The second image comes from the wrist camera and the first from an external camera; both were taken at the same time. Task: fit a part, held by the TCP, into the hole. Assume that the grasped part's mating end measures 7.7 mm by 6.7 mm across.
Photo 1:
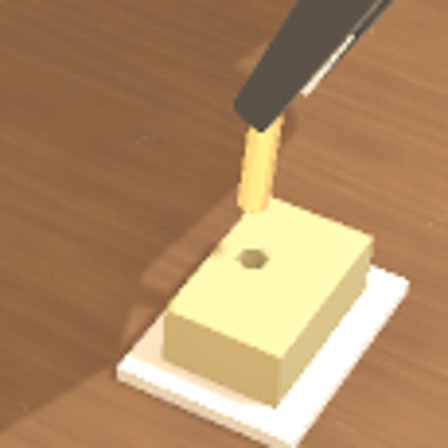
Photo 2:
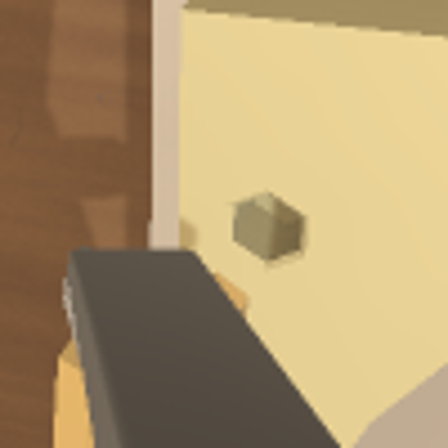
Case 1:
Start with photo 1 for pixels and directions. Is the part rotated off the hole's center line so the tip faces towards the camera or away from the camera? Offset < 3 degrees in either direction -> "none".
towards
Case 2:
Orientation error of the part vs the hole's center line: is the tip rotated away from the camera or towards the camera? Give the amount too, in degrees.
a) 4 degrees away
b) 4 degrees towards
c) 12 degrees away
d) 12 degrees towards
b
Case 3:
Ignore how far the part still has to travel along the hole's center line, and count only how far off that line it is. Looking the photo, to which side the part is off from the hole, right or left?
Left
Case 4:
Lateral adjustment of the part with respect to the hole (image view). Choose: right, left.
Right
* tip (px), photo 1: (252, 206)
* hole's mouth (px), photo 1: (252, 257)
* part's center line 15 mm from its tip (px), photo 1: (260, 156)
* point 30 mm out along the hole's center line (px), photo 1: (260, 162)
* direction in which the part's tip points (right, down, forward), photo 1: [-0.10, 0.91, 0.41]
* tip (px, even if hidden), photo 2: (214, 304)
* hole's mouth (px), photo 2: (265, 231)
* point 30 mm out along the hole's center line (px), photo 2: (183, 383)
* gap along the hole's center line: 0.0157 m
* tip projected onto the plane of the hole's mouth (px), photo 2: (255, 230)
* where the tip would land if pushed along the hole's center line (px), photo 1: (248, 255)
